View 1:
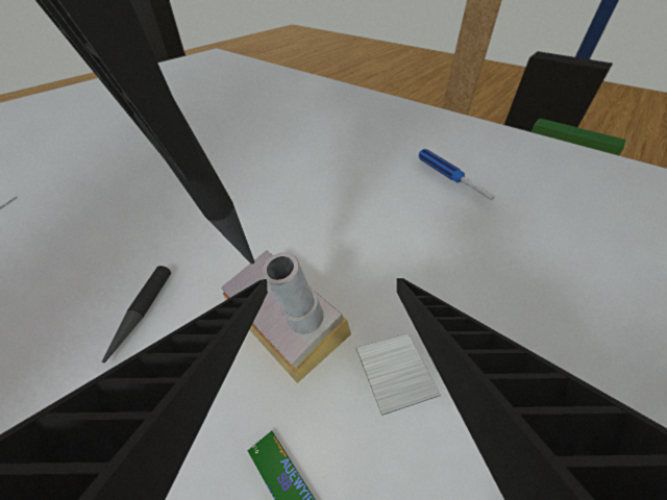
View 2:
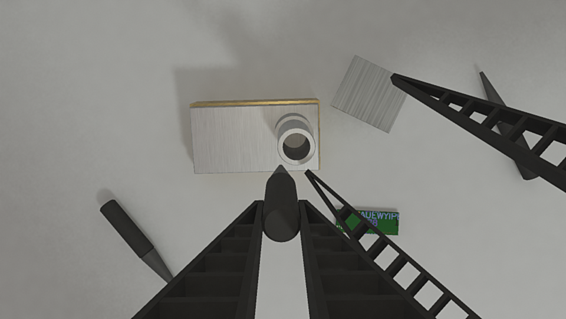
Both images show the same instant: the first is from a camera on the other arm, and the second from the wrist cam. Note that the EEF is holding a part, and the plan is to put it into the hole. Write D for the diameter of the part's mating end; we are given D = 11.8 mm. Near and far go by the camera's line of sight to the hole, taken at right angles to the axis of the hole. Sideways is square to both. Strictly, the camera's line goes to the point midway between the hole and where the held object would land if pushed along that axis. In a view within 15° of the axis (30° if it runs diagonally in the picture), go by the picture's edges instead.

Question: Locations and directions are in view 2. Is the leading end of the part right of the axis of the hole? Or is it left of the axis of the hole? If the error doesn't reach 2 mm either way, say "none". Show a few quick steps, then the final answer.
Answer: Tip at [280, 166], hole at [296, 146]
Gap along the axis ≈ 7.0 mm
Pushed straight in, it lands at [280, 163]
Its miss has a component of 15.8 px left
Scale that way ≈ 1.98 px/mm
Offset = 15.8 / 1.98 = 8.0 mm
Answer: Left

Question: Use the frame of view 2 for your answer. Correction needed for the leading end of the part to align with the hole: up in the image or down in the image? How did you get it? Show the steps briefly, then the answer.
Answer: Tip at [280, 166], hole at [296, 146]
Gap along the axis ≈ 7.0 mm
Pushed straight in, it lands at [280, 163]
Its miss has a component of 16.9 px down in the image
Scale that way ≈ 1.95 px/mm
Offset = 16.9 / 1.95 = 8.7 mm
Answer: Up
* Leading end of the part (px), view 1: [252, 262]
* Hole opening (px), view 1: [280, 267]
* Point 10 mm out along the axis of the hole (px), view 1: [274, 256]
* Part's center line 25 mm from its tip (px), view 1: [231, 229]
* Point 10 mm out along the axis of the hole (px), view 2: [297, 150]
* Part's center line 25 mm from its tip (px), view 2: [280, 179]
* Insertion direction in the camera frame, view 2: [-0.01, -0.21, 0.98]
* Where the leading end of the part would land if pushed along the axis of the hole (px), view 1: [257, 270]
